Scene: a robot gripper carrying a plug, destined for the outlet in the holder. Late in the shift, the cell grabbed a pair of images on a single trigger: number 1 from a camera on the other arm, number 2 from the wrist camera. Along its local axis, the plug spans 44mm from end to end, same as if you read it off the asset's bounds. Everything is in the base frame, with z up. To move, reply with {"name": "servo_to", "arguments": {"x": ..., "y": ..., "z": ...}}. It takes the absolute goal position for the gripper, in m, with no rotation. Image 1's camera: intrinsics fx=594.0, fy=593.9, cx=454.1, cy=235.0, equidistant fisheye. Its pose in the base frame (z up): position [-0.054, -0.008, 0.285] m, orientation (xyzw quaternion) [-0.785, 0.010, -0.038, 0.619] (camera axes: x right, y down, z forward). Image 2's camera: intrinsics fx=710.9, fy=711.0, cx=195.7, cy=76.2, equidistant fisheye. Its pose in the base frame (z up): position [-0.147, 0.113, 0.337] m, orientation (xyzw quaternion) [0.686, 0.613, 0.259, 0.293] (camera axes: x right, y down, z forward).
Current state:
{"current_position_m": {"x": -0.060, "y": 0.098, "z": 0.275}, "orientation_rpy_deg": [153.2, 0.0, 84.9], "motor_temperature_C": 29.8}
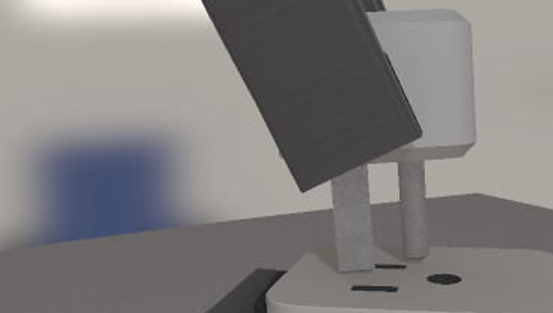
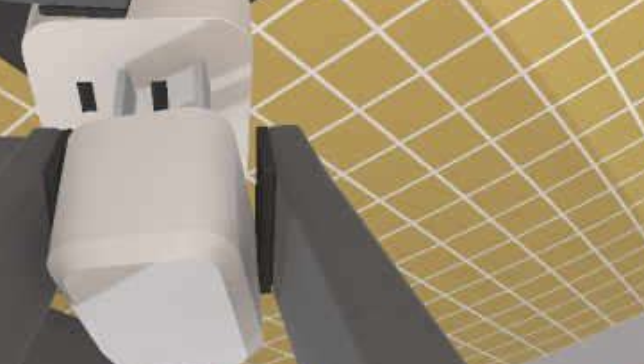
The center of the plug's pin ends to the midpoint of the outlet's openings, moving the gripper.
{"name": "servo_to", "arguments": {"x": -0.055, "y": 0.089, "z": 0.274}}
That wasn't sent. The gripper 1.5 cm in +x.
{"name": "servo_to", "arguments": {"x": -0.045, "y": 0.098, "z": 0.275}}
